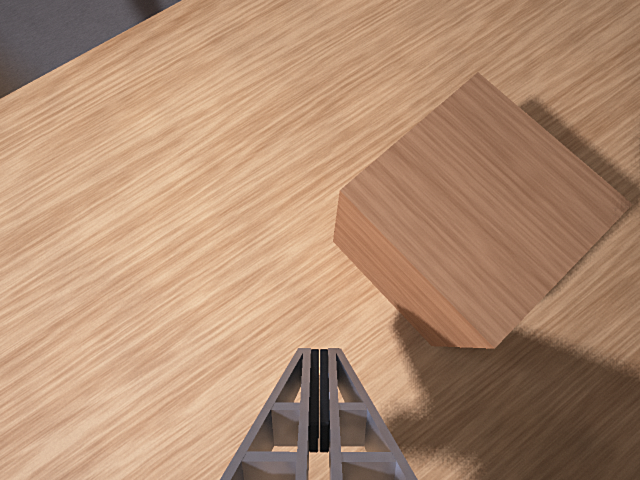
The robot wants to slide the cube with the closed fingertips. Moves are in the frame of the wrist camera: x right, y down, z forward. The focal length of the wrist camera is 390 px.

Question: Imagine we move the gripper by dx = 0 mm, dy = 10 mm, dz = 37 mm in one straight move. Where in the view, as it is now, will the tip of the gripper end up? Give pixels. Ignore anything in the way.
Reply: (319, 357)

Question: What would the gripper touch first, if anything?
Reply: Nothing

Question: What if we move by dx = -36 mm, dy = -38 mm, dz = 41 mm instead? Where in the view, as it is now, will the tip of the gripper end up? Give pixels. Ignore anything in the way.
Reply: (227, 232)

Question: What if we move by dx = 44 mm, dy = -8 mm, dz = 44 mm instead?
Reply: (430, 307)
